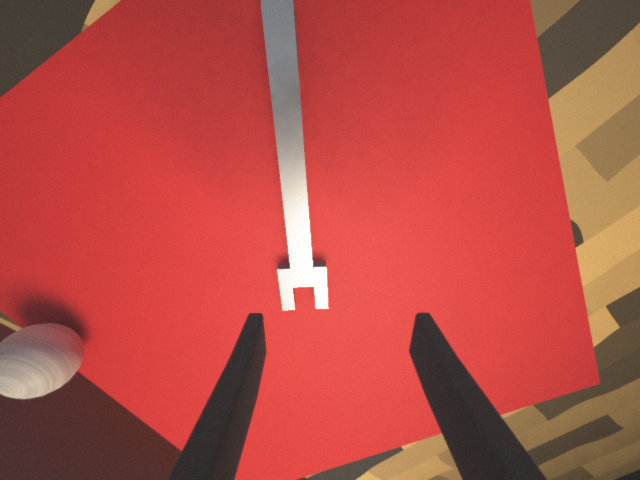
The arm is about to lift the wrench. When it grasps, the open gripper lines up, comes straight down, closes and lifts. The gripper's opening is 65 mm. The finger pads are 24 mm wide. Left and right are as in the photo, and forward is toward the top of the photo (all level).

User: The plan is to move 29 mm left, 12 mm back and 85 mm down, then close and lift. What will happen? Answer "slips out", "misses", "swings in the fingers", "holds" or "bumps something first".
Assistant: holds

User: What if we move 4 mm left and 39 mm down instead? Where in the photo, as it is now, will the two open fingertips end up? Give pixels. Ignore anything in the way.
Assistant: (268, 283) and (383, 283)

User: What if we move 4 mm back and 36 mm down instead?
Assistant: (275, 292) and (392, 292)
